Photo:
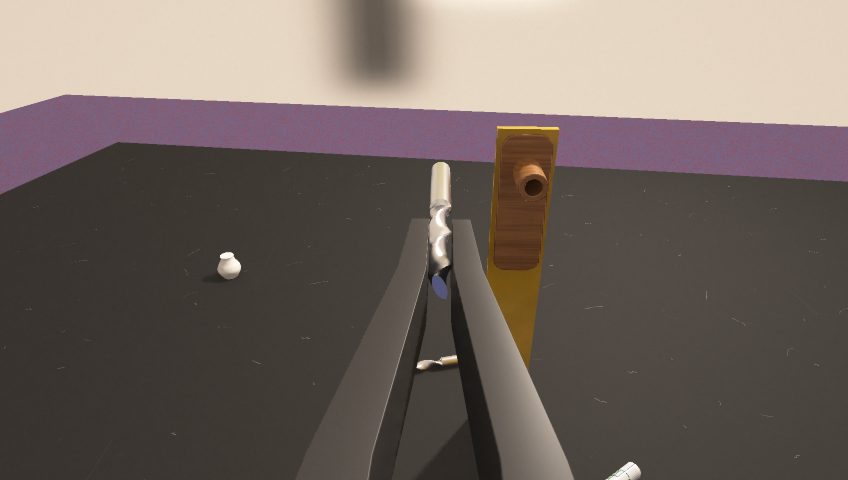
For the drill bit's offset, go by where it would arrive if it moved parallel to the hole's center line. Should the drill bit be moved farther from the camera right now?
Yes

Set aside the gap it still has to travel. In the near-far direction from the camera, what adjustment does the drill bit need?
Move it farther from the camera.

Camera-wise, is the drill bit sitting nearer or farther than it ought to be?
nearer

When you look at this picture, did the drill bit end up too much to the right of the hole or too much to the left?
left
